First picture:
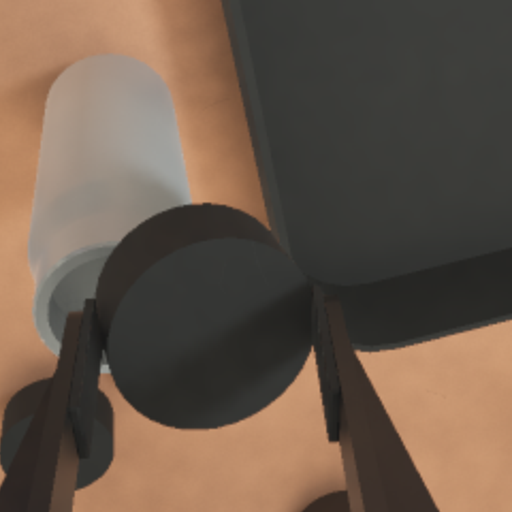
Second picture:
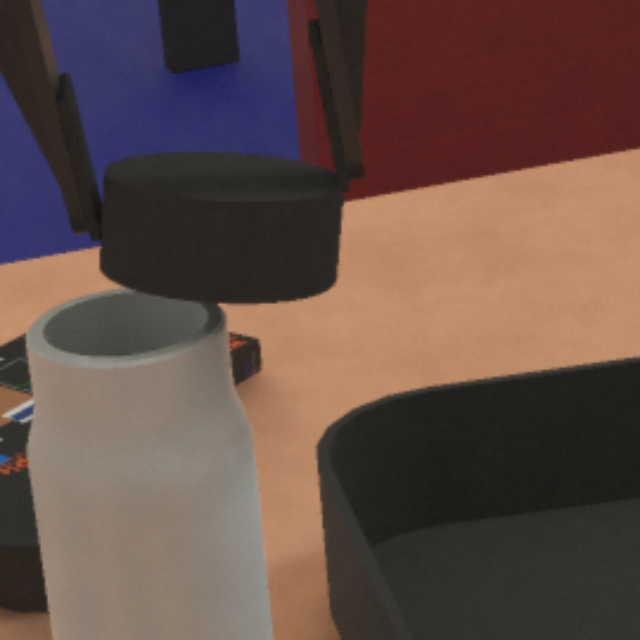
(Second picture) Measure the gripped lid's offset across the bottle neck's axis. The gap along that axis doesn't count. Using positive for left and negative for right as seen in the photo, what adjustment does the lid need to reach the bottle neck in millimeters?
+16.0 mm
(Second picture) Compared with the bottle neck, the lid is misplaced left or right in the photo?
Right
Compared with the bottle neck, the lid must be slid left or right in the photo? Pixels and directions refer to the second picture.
Left
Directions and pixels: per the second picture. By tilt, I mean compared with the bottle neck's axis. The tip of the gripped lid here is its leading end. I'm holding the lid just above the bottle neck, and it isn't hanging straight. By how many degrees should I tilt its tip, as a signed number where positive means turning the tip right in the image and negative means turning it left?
9°
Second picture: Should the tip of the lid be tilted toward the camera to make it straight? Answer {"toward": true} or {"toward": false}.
{"toward": false}
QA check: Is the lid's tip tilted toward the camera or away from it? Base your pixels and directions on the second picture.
The tip is tilted 7° toward the camera.
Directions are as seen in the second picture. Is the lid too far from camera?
Yes
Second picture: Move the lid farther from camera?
No
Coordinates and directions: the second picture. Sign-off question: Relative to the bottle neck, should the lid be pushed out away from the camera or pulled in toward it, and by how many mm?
In toward the camera, 4.9 mm
